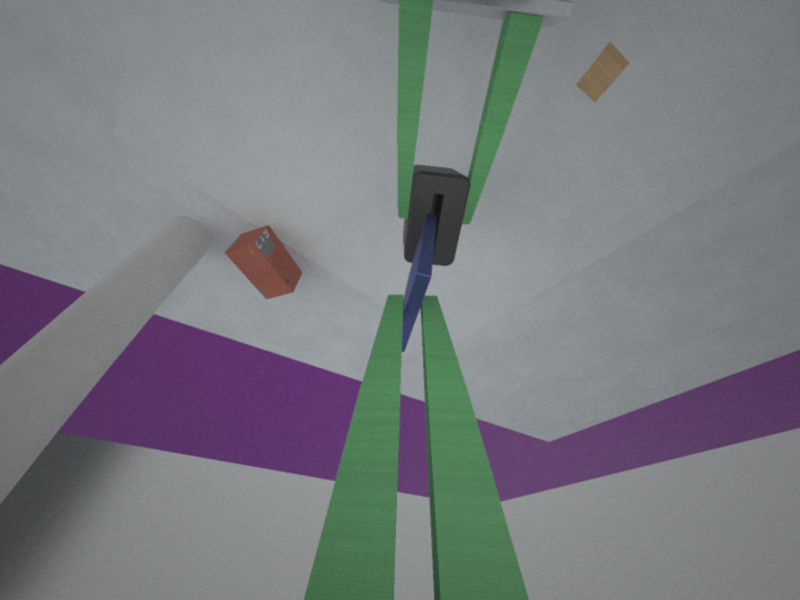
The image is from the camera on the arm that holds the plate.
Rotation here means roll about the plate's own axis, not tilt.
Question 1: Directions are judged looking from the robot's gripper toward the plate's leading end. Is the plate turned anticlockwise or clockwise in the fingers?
clockwise

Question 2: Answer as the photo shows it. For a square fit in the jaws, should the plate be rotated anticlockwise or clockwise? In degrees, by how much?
12.8° anticlockwise

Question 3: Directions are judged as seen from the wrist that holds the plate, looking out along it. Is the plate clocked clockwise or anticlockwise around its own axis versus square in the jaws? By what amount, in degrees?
12.8° clockwise
